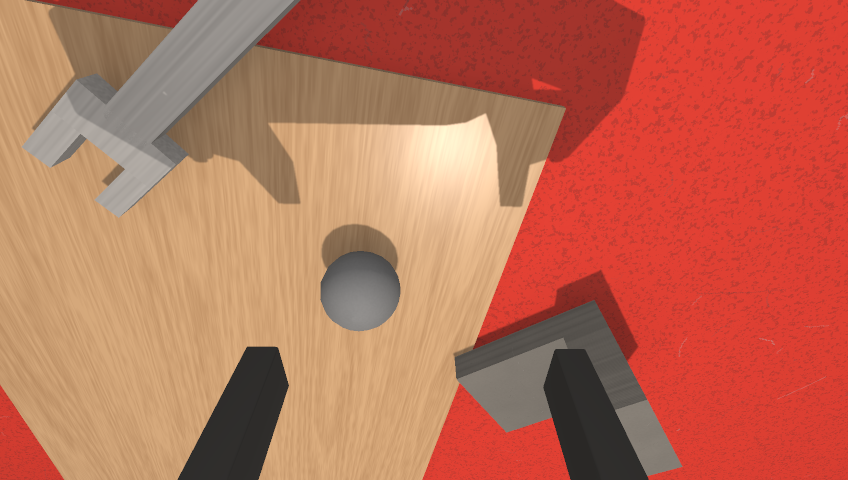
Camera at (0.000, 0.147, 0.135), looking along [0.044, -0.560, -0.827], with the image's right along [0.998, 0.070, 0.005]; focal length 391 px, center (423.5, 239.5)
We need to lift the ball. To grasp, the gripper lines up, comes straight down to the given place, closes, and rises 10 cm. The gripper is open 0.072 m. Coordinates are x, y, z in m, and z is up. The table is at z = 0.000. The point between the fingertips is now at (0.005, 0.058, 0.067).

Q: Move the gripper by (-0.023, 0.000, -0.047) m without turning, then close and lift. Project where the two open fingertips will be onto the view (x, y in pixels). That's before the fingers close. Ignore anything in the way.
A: (258, 259) and (454, 261)

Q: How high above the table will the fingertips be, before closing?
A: 0.020 m

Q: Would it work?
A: No
